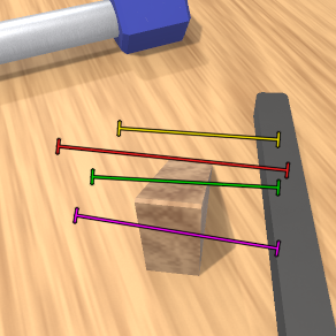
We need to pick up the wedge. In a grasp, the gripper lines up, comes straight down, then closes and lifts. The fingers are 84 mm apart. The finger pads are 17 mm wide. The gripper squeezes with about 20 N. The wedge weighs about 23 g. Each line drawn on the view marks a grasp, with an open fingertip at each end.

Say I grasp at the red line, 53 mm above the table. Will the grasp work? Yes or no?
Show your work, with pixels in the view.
Open fingertips: (58, 146) and (287, 170)
Way in: clear.
Between the pads: nothing. They close 10 mm short of it.
Answer: No
